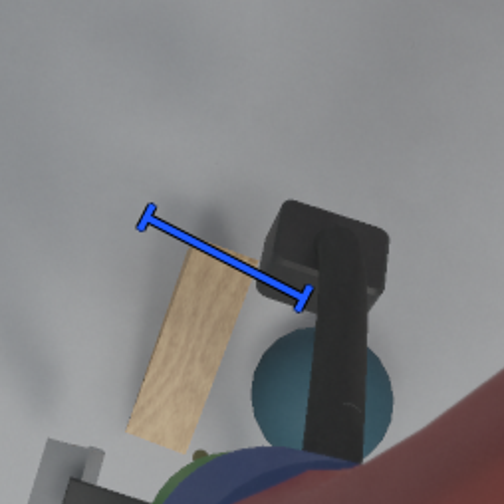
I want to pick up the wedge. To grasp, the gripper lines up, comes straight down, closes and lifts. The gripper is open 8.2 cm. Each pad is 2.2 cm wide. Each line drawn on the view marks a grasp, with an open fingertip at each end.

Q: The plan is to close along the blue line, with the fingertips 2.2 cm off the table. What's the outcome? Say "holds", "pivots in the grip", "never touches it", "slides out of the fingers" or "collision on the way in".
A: holds
